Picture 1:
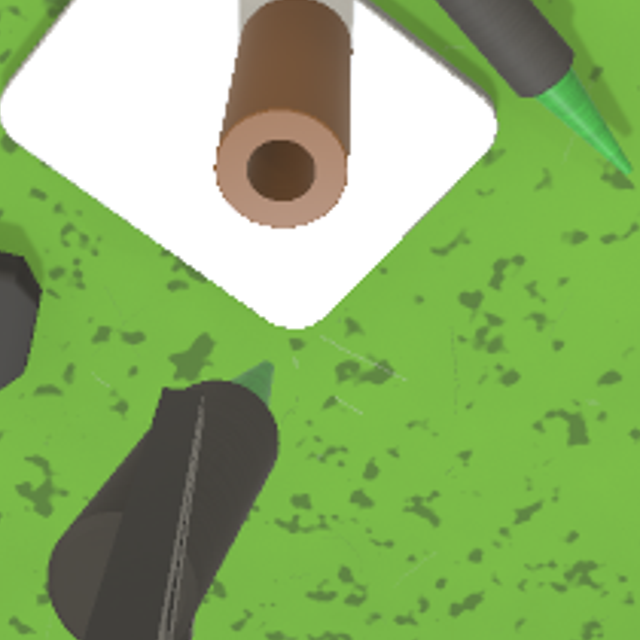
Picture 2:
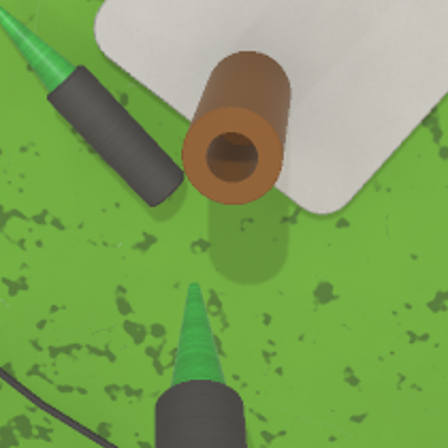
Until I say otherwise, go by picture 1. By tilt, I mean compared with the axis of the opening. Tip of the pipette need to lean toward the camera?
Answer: Yes
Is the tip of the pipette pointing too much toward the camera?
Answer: No
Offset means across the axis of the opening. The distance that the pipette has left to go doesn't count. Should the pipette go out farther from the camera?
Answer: Yes
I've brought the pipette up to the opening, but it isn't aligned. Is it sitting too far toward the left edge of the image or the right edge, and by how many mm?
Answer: The right edge, 1 mm
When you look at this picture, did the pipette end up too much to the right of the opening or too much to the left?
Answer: right
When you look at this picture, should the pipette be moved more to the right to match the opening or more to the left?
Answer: left
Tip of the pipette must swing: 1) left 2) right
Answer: 1
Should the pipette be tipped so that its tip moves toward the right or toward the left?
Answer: Its tip should move toward the left.
